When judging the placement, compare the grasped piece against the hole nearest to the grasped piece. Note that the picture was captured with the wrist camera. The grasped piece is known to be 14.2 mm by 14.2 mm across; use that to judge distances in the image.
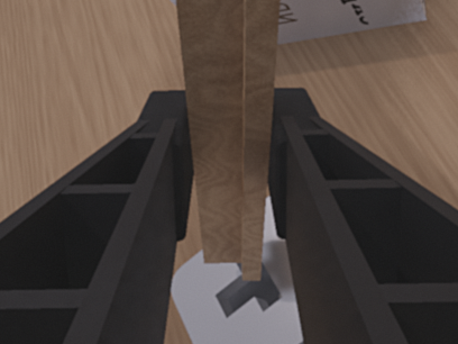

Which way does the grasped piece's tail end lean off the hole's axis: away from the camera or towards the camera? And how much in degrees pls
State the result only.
19° towards

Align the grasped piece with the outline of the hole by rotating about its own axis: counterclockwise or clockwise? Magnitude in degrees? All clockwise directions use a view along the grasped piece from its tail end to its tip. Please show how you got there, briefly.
Across its tip, its midline runs from (204, 254) to (258, 253)
Matched to the hole, that would run from (206, 266) to (255, 241)
So it's rolled about 27° clockwise
Answer: 27° counterclockwise

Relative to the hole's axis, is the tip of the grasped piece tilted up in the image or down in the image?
Down

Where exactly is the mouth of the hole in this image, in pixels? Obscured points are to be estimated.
(243, 288)

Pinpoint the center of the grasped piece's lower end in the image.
(231, 253)

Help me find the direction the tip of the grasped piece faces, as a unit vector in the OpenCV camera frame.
[0.02, 0.68, 0.73]

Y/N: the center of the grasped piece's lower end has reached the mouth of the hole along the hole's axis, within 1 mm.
No

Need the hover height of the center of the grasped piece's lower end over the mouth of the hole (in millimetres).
11.1

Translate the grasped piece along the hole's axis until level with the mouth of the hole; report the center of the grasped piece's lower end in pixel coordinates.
(249, 261)
